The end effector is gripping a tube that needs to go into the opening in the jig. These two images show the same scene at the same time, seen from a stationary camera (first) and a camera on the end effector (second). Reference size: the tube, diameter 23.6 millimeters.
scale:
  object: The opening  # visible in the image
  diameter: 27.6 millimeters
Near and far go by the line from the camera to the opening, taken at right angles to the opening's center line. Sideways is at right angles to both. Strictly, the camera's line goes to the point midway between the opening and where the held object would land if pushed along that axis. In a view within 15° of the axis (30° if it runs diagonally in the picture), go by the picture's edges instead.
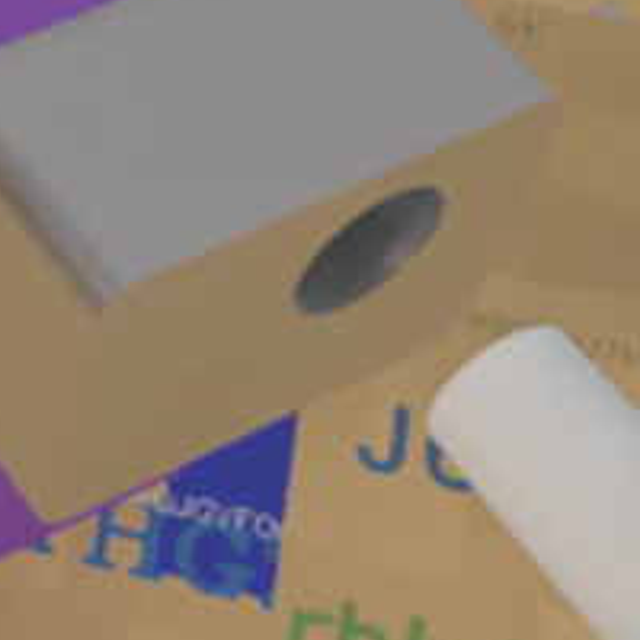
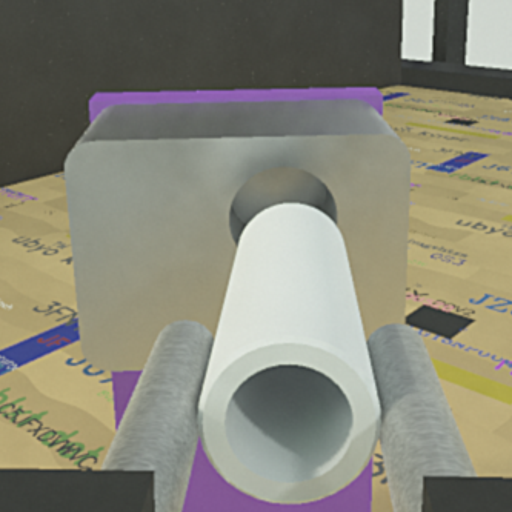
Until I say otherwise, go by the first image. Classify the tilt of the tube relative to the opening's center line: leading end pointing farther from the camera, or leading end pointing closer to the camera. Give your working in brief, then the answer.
If it were straight, the tube would be seen about 72° from end-on
It's seen about 65° from end-on
Its rear end leans 72 - 65 = 7° closer to the camera, so its leading end points farther from the camera
So: farther
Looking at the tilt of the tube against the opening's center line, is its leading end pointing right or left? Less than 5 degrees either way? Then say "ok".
ok
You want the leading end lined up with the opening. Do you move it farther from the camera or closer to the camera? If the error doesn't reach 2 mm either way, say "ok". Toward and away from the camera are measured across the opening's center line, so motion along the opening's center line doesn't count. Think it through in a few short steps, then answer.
The first image: leading end at (498, 386), opening at (369, 251)
The second image: leading end at (291, 256), opening at (283, 219)
Let g be the gap along the axis, d the offset away from the first image's camera, and s the offset to the right in the first image
s ≈ 0.9 mm
In the first image it looks 25.9 mm out along the axis: 0.93 g + 0.37 d = 25.9
In the second image it looks 8.2 mm out along the axis: 0.34 g + 0.85 d - 0.41 s = 8.2
Solving: g = 28.4 mm, d = -1.3 mm
So: ok
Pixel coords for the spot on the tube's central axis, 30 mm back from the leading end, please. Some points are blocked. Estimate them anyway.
(636, 544)
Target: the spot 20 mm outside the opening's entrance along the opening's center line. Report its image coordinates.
(456, 349)
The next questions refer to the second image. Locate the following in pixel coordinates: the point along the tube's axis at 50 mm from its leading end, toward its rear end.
(290, 350)
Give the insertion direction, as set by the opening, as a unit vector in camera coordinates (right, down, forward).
[-0.07, -0.29, 0.95]
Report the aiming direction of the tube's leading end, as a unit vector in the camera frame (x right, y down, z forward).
[0.01, -0.20, 0.98]
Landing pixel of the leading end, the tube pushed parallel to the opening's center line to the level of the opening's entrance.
(283, 213)
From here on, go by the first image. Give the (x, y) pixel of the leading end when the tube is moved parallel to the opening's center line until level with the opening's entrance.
(372, 245)
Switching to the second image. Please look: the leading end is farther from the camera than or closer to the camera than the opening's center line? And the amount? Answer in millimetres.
closer, 1.6 mm
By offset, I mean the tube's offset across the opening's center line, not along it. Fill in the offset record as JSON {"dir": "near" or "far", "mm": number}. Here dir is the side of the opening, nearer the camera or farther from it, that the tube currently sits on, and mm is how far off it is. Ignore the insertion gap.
{"dir": "near", "mm": 1.6}
